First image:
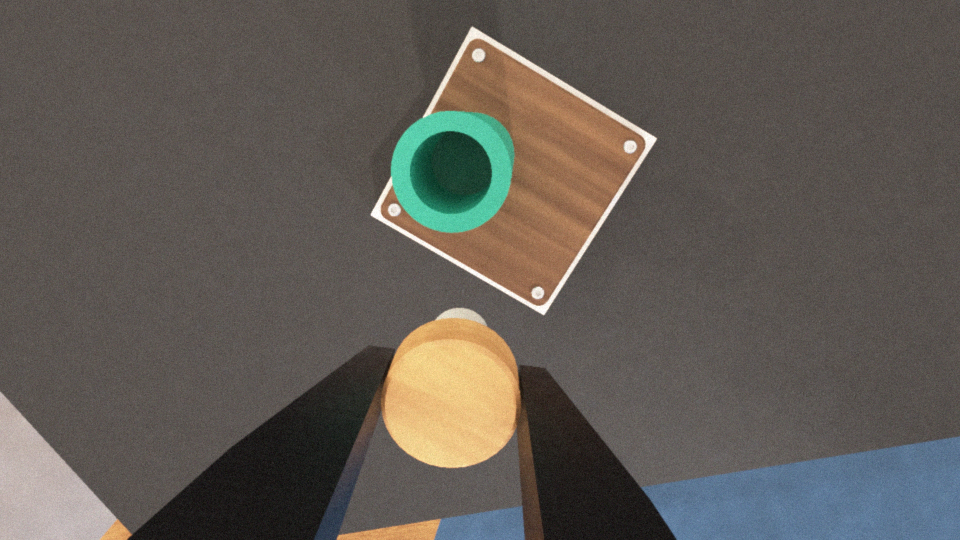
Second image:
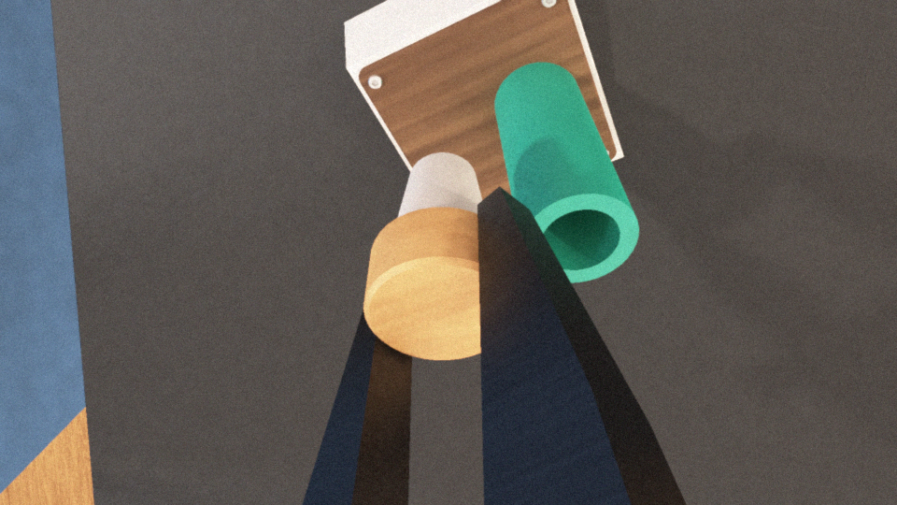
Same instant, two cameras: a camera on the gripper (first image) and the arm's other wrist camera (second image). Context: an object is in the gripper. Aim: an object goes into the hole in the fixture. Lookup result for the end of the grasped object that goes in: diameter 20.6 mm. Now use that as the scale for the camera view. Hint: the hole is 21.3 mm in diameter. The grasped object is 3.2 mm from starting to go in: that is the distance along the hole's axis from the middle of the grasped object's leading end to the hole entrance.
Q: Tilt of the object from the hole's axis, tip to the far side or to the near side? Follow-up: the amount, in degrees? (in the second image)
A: 1 degree to the near side
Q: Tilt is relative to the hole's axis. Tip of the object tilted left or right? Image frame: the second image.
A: Right
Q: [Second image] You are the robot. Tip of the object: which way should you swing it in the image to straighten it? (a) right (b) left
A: b
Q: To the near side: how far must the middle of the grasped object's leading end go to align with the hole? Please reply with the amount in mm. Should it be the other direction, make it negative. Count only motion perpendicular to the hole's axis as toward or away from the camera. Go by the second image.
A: -30
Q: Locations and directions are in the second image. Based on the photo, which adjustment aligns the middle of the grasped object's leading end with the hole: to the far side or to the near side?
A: far side
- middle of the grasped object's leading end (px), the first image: (459, 336)
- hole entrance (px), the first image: (450, 173)
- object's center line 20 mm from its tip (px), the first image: (456, 365)
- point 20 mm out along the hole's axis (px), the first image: (441, 180)
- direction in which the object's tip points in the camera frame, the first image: [0.01, -0.25, 0.97]
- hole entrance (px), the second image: (580, 241)
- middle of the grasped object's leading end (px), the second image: (442, 180)
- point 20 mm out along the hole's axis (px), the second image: (596, 294)
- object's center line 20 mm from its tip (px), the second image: (442, 237)
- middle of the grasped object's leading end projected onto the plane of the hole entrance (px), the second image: (442, 172)
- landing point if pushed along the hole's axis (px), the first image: (461, 332)
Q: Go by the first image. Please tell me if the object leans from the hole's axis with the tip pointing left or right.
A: left
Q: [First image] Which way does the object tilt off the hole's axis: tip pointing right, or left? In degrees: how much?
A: 3 degrees left
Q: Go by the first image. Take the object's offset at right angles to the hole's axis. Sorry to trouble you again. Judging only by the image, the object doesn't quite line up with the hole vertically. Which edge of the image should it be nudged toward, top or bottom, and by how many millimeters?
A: Top, 43 mm
